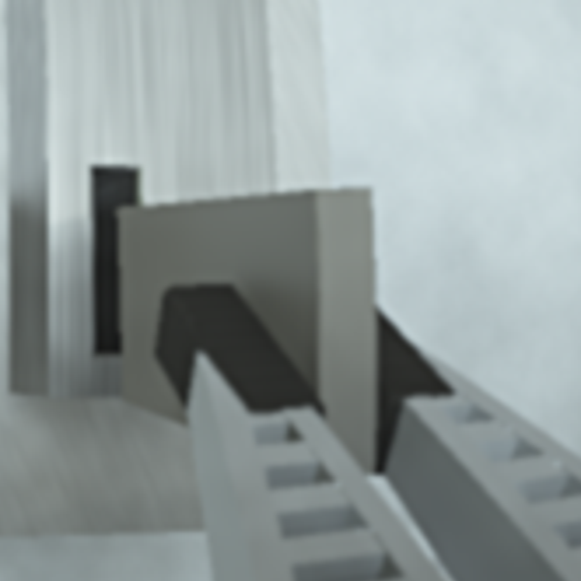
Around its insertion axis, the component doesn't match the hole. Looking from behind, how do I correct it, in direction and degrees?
Clockwise by 3°

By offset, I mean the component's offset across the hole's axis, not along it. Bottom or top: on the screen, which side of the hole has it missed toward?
bottom

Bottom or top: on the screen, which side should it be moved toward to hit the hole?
top

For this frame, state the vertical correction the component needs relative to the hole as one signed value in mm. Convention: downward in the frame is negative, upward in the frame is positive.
+6.8 mm

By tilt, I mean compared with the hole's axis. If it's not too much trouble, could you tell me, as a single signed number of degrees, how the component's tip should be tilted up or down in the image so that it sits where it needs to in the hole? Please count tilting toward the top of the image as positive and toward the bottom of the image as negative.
-6°
